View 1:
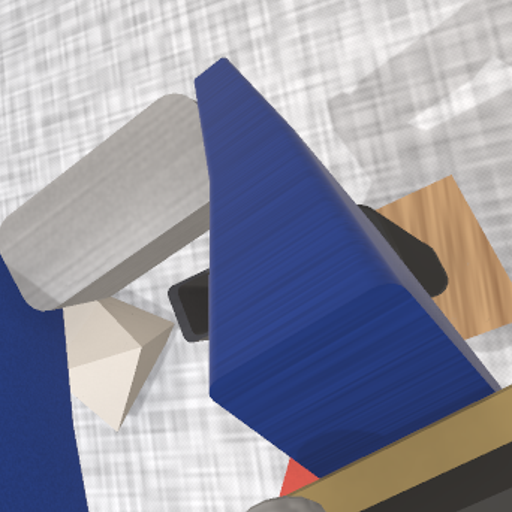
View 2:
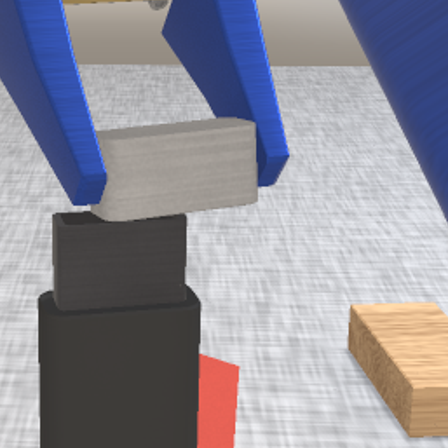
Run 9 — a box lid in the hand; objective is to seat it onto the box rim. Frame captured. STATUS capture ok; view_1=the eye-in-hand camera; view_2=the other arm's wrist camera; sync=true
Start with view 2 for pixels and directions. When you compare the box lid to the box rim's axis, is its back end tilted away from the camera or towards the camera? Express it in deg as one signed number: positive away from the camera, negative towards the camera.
+5.8
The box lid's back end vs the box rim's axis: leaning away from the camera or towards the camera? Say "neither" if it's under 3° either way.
Away
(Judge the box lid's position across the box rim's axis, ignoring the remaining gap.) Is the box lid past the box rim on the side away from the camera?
No
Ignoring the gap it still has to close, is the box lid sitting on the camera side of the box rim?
Yes
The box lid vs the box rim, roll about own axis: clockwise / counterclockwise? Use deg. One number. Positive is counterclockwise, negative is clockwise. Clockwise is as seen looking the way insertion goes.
+7.5
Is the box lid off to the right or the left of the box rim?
It's off to the right.
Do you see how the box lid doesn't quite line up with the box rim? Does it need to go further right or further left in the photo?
It needs to go further left.
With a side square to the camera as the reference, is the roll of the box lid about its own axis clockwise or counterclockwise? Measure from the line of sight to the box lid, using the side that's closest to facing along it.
Counterclockwise
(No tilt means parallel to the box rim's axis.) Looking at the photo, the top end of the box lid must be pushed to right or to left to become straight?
right
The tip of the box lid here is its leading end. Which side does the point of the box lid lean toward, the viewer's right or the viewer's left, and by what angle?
The viewer's right, 3.6°
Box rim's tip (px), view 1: [257, 279]
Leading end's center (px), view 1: [155, 209]
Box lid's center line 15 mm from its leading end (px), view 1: [111, 206]
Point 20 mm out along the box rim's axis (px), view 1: [204, 276]
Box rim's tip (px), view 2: [119, 215]
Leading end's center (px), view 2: [174, 206]
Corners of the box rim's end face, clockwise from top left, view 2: [51, 213], [177, 205], [188, 218], [57, 227]
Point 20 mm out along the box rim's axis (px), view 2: [119, 129]
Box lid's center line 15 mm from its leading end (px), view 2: [171, 136]
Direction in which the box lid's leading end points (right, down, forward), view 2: [0.06, 0.99, 0.16]
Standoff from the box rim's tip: 7 mm
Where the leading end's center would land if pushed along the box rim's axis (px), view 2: [173, 236]
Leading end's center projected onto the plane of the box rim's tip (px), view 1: [174, 214]
